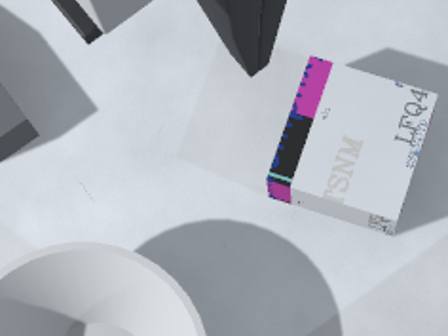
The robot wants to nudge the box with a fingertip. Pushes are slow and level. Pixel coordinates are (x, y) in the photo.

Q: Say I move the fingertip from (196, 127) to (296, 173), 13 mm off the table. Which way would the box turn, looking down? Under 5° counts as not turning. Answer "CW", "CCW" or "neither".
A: CCW
